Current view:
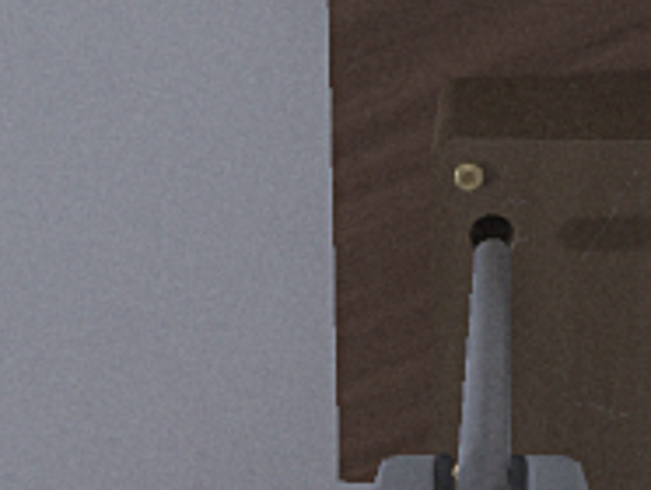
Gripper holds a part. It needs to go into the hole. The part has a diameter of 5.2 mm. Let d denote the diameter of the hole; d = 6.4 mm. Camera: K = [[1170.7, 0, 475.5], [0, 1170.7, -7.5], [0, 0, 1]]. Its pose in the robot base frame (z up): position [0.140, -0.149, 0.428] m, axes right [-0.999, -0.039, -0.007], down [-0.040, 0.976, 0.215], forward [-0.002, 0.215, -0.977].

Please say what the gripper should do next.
It's lined up and straight, so slide it straight in.
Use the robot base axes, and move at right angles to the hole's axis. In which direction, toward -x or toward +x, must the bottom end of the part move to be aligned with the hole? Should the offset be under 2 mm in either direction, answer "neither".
neither
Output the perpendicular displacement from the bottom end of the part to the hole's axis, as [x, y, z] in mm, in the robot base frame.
[0.0, -0.1, 0.0]
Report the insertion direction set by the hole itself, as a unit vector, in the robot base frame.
[0.00, 0.00, -1.00]
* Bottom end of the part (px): (493, 256)
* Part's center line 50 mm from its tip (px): (483, 476)
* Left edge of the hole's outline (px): (470, 236)
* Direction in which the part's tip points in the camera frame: [0.03, -0.22, 0.98]
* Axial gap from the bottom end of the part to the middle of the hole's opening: 7 mm
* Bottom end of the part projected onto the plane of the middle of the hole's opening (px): (492, 237)
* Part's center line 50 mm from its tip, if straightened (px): (497, 476)
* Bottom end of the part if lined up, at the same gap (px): (493, 255)
